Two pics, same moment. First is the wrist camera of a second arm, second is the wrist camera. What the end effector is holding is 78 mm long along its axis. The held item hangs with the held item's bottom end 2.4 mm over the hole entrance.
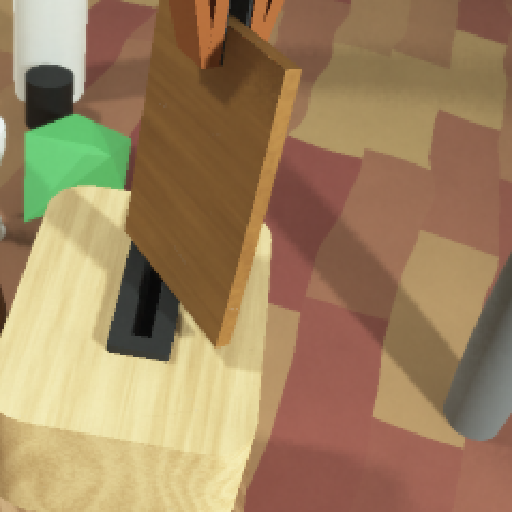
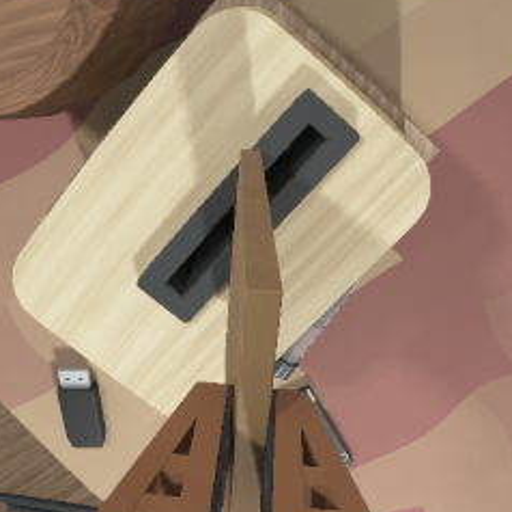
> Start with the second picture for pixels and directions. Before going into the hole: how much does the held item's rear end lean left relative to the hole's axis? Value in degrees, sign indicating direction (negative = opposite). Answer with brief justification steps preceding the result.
Leading end at (241, 255)
50 mm back along its center line: (244, 362)
If it were straight, that would be at (222, 364)
The difference has a component of 21.6 px right
At about 5.96 px/mm, that's 21.6 / 5.96 = 3.6 mm
Its rear end leans asin(3.6 / 50) = 4° that way, so its leading end points left
Final answer: -4

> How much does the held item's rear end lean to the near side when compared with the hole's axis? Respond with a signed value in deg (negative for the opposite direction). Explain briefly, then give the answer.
If it were straight, the held item would be seen about 22° from end-on
It's seen about 21° from end-on
Its rear end leans 22 - 21 = 1° to the near side, so its leading end points to the far side
Final answer: 1

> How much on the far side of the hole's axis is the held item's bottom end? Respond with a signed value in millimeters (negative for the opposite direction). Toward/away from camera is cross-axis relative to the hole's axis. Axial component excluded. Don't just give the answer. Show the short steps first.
The second picture: leading end at (241, 255), hole at (242, 213)
The first picture: leading end at (174, 284), hole at (154, 269)
Let g be the gap along the axis, d the offset away from the second picture's camera, and s the offset to the right in the second picture
s ≈ 1.6 mm
In the second picture it looks 9.7 mm out along the axis: 0.31 g + 0.95 d - 0.01 s = 9.7
In the first picture it looks -3.3 mm out along the axis: 0.75 g - 0.59 d + 0.3 s = -3.3
Solving: g = 2.4 mm, d = 9.4 mm
Final answer: 9.4

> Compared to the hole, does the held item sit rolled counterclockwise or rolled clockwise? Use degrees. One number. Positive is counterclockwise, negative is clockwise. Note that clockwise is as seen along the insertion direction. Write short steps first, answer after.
Across its leading end, its midline runs from (232, 255) to (250, 256)
Matched to the hole, that would run from (234, 250) to (248, 261)
So it's rolled about 36° counterclockwise
Final answer: 36
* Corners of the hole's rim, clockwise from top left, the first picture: (157, 212), (174, 215), (151, 336), (131, 333)
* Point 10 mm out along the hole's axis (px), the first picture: (158, 242)
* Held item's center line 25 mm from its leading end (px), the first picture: (189, 209)
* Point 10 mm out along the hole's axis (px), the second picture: (239, 227)
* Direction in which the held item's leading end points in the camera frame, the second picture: [-0.08, -0.42, 0.90]
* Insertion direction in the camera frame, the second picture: [0.00, -0.43, 0.90]
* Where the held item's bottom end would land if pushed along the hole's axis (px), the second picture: (241, 252)
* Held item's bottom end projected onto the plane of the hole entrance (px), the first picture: (173, 291)
